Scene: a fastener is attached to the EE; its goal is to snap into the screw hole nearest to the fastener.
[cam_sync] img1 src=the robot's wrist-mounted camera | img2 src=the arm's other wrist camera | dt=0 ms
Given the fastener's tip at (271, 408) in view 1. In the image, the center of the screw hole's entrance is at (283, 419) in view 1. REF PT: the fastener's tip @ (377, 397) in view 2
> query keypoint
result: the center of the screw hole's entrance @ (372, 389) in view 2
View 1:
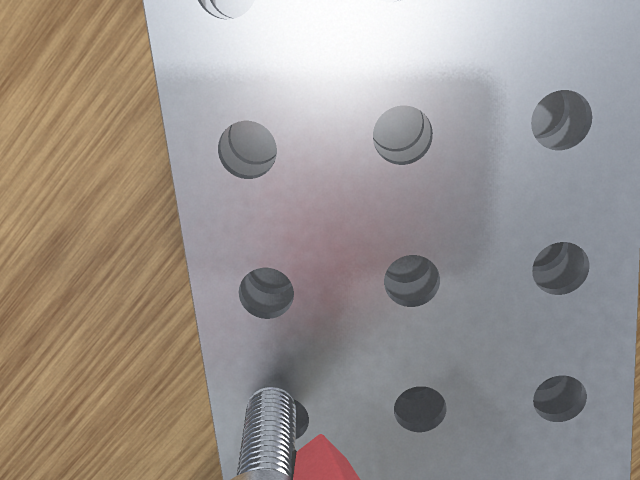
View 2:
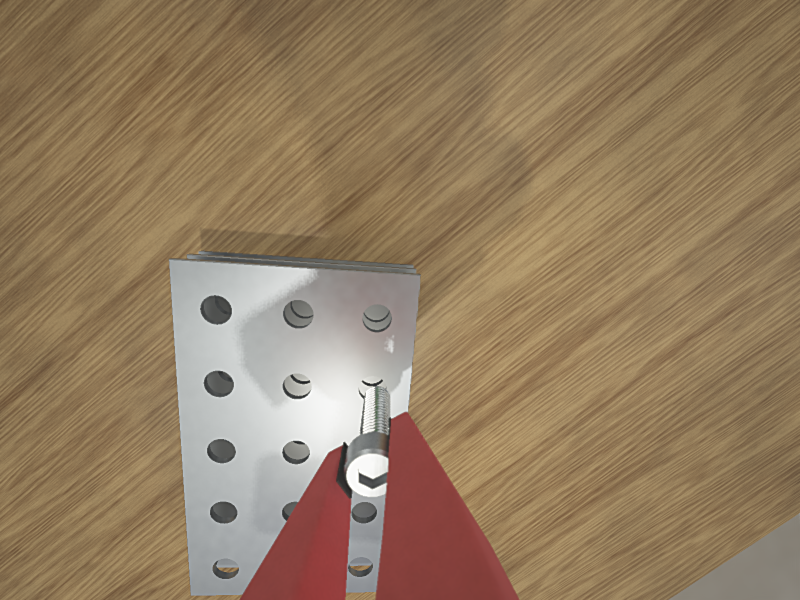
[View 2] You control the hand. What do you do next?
Tilt the fastener's back end 3° right, pivoting on its leading end. Move the fastener 2.0 mm left and 3.9 mm toward the camera. Then slide it straight in.
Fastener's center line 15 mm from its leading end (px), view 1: (268, 443)
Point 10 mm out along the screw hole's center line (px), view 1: (279, 444)
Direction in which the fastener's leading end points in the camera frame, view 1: [-0.03, -0.26, 0.96]
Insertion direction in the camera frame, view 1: [0.02, -0.30, 0.95]
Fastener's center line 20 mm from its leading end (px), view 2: (375, 423)
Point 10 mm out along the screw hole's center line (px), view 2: (372, 400)
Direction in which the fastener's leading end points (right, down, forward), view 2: [-0.03, -0.26, 0.96]
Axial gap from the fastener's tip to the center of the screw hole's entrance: 0.5 mm
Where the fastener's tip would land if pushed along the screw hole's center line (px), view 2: (377, 396)
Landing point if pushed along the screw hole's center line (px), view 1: (271, 407)
